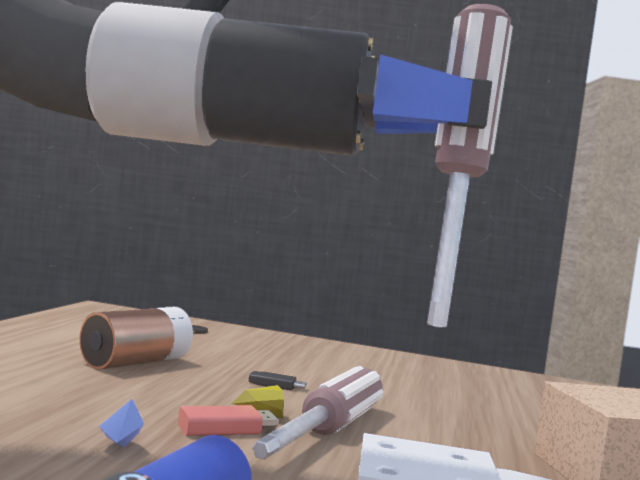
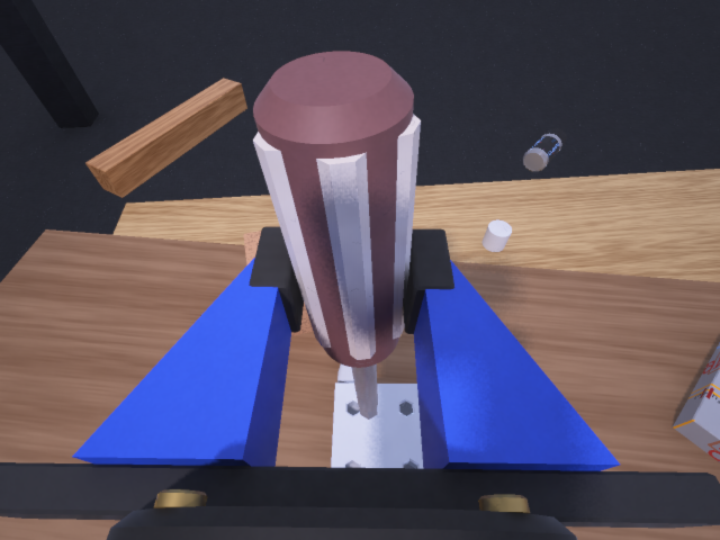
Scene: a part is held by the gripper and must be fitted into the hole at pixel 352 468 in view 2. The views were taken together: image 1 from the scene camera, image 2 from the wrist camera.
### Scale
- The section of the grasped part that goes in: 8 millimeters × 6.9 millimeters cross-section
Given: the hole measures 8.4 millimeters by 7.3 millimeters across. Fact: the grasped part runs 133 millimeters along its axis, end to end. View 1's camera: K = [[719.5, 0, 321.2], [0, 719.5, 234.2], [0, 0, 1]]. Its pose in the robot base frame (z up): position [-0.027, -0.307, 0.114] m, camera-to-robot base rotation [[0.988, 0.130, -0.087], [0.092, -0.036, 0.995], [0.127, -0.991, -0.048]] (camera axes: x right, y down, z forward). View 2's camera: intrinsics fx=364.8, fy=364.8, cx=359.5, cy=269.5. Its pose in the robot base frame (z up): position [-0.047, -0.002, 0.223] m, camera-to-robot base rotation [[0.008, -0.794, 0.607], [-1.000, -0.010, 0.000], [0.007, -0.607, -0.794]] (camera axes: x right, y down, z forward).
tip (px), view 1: (436, 325)
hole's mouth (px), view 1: (388, 444)
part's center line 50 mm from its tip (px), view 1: (455, 207)
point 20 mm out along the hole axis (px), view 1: (394, 399)
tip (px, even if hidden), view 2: (368, 410)
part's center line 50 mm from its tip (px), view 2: (362, 357)
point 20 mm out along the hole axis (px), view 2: (351, 461)
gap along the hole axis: 55 mm
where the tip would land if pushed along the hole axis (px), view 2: (366, 441)
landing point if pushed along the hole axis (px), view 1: (419, 455)
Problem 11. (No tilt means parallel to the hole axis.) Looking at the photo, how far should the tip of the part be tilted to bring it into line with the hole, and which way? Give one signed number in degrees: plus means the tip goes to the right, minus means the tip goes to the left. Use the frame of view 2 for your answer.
-3.6°
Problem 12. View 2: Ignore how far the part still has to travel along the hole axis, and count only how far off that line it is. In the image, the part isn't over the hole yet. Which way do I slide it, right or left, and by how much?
Left, 7 mm
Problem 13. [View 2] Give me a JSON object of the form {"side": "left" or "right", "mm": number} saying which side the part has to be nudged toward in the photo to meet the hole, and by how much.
{"side": "left", "mm": 7}
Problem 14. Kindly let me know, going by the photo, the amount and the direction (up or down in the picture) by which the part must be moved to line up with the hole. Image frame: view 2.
Down, 13 mm
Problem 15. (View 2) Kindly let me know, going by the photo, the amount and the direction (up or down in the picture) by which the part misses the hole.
Up, 13 mm
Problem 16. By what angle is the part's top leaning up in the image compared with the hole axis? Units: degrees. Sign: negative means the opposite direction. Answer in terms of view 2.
1.3
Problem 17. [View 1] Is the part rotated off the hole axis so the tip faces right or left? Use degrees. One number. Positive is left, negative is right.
1.1
